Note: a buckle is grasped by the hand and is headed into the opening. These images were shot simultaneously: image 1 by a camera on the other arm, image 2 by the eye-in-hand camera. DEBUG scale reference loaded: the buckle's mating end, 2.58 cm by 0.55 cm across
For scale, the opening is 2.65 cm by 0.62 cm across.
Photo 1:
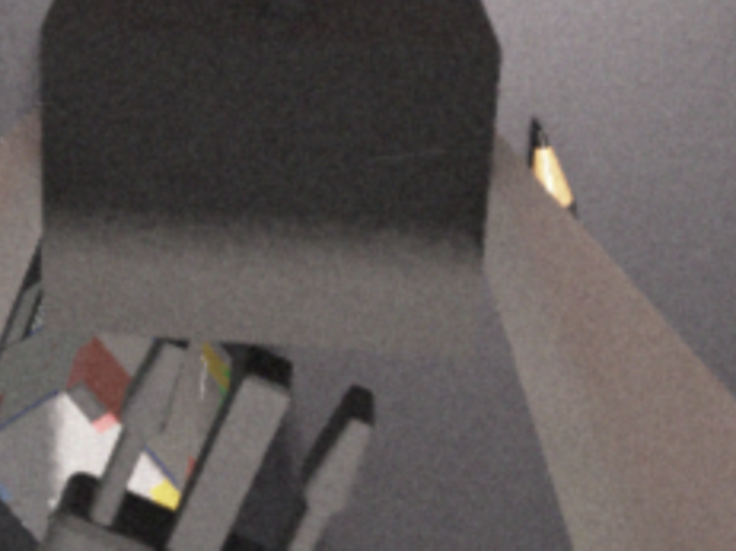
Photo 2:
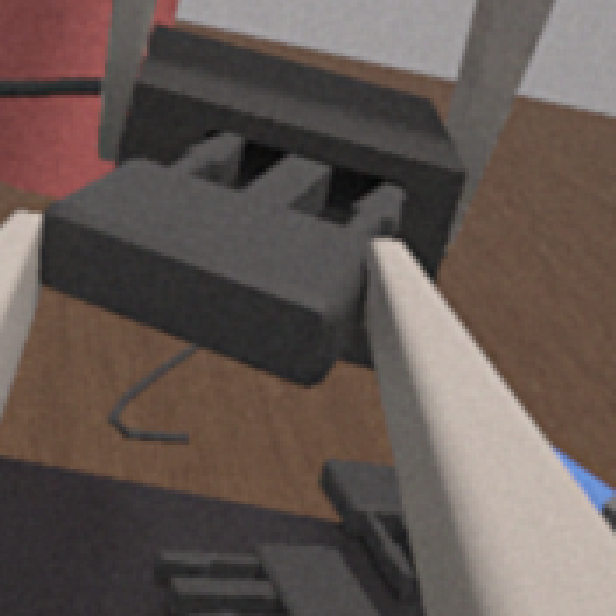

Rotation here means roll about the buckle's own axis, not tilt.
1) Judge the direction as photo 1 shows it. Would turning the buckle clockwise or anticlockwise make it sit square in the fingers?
Clockwise

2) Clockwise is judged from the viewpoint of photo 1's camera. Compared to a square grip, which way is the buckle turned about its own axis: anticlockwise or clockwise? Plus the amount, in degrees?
Anticlockwise, 9°

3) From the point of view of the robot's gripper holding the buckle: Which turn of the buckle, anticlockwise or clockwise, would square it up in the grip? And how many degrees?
Anticlockwise, 9°

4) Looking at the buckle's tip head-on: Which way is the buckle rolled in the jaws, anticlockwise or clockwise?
Anticlockwise
